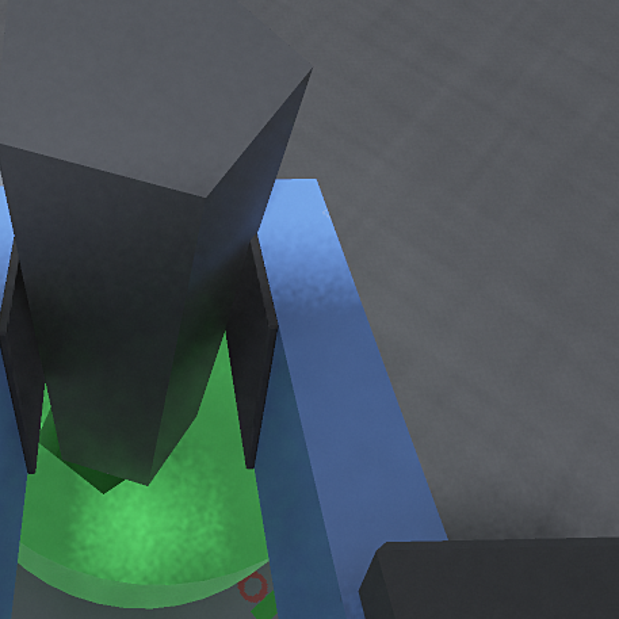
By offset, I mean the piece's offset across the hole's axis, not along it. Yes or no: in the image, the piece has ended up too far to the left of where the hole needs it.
No
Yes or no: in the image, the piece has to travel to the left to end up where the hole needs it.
Yes
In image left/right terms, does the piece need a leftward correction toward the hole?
Yes
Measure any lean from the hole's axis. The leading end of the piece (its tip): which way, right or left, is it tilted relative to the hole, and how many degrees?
Right, 2°
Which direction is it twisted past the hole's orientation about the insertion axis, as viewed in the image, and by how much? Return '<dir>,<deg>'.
counterclockwise,21
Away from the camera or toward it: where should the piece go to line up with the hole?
Away from it
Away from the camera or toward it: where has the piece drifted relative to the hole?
Toward it
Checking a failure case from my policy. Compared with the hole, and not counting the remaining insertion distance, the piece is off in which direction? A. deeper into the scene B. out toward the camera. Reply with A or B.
B
